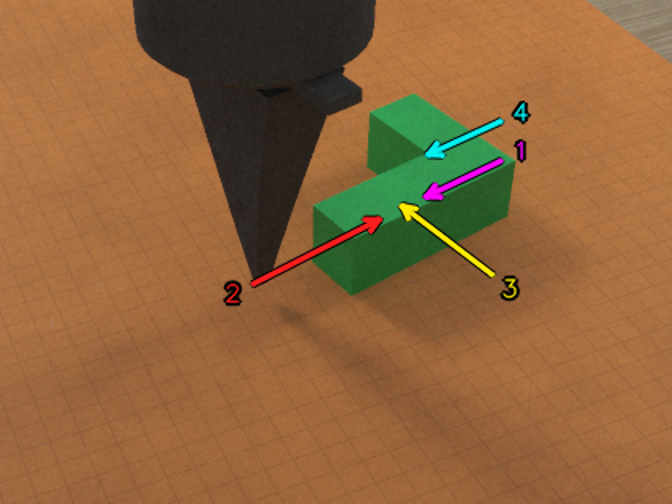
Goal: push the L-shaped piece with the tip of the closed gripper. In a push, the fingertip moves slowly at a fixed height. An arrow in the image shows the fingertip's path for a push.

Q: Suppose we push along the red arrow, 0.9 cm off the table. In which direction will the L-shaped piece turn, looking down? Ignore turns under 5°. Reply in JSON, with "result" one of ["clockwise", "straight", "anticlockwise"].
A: {"result": "straight"}
